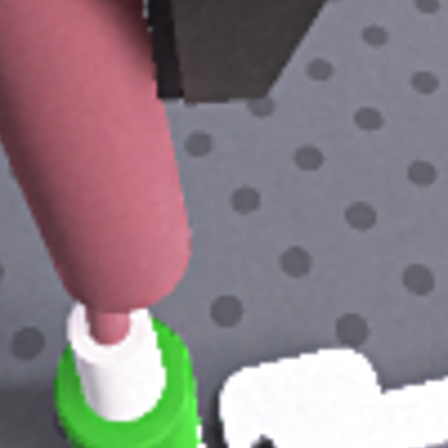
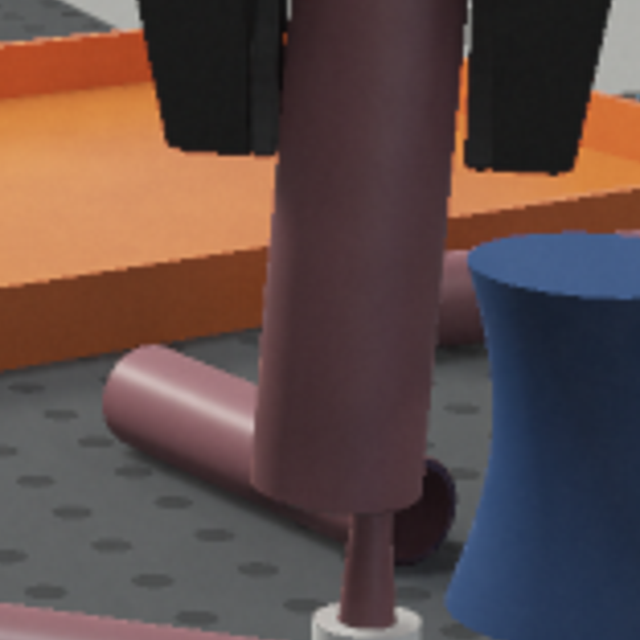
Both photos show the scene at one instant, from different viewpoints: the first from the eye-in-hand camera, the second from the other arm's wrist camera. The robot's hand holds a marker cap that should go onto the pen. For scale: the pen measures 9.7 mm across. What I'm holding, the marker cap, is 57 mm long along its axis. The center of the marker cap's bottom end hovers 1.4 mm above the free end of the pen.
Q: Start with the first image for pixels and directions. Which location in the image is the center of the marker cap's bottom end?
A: (123, 249)

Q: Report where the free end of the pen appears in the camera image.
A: (97, 281)

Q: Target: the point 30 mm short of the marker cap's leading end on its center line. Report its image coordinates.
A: (68, 71)

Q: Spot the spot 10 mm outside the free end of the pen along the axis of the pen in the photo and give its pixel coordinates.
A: (85, 232)

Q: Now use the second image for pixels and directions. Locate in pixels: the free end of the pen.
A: (372, 499)

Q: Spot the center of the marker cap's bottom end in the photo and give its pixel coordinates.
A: (335, 489)

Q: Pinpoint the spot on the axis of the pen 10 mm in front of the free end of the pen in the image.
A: (377, 379)

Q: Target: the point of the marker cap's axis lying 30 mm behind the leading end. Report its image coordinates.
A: (368, 121)

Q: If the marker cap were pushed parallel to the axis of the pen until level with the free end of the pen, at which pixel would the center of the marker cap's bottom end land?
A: (334, 506)

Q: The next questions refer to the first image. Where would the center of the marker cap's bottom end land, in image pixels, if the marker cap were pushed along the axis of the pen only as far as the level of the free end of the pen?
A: (125, 255)

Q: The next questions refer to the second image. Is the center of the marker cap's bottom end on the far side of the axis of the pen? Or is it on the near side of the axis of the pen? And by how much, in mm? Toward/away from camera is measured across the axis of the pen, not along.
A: near side, 2.3 mm

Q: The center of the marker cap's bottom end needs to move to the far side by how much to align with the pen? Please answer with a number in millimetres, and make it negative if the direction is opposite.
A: +2.3

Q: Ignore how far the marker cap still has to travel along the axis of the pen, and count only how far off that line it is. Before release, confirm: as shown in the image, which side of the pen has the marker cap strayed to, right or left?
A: Left

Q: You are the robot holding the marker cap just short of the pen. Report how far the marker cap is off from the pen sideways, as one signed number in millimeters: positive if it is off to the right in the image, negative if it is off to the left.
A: -3.0 mm

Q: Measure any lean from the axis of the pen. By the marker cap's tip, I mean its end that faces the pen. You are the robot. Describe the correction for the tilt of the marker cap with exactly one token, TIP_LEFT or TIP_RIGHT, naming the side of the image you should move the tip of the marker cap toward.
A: TIP_RIGHT

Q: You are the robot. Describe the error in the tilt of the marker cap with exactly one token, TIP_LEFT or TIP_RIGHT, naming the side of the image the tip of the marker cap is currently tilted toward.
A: TIP_LEFT
